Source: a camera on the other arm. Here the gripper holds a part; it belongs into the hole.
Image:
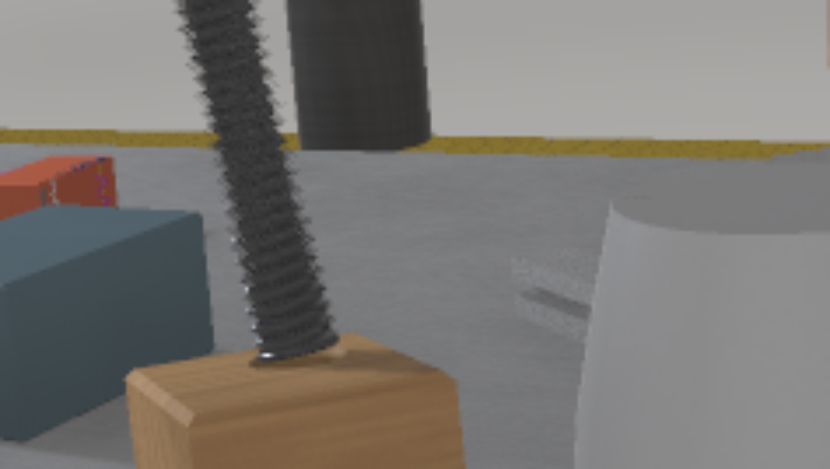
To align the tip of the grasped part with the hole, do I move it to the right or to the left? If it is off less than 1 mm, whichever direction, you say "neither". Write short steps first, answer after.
Tip at (299, 351), hole at (300, 357)
Gap along the axis ≈ 0.9 mm
Pushed straight in, it lands at (299, 357)
Its miss has a component of 0.3 px to the left
Scale that way ≈ 7.39 px/mm
Offset = 0.3 / 7.39 = 0.0 mm
=> neither
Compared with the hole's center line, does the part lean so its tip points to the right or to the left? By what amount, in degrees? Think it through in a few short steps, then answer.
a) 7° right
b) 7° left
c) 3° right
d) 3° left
Tip at (299, 351)
30 mm back along its center line: (247, 135)
If it were straight, that would be at (273, 131)
The difference has a component of 26.8 px to the left
At about 7.49 px/mm, that's 26.8 / 7.49 = 3.6 mm
Its back end leans asin(3.6 / 30) = 7° that way, so its tip points to the right
=> a
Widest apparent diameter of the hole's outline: 90 px
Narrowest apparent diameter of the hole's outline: 17 px
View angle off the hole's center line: 79°
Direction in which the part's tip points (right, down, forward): [0.23, 0.97, 0.08]
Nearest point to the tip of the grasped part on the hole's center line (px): (299, 351)
